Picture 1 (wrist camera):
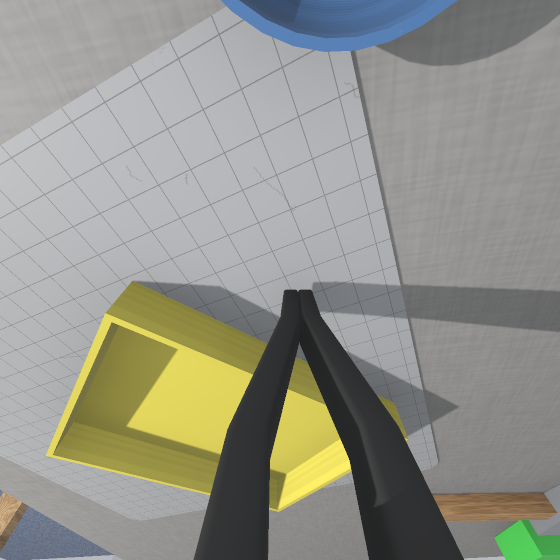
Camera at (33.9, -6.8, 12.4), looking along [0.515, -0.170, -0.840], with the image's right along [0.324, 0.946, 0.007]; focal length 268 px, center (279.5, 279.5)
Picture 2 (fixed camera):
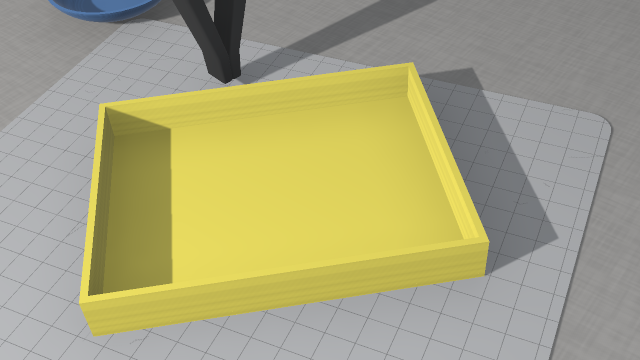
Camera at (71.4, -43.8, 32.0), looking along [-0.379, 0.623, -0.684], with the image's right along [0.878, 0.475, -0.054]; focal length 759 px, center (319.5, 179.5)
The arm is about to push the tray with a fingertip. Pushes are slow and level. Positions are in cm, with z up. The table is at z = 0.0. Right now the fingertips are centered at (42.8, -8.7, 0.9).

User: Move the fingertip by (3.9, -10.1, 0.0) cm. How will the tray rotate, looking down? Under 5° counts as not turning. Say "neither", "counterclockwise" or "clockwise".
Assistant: counterclockwise

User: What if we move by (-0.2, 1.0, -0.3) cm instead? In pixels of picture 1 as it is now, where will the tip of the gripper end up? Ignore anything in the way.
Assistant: (313, 294)
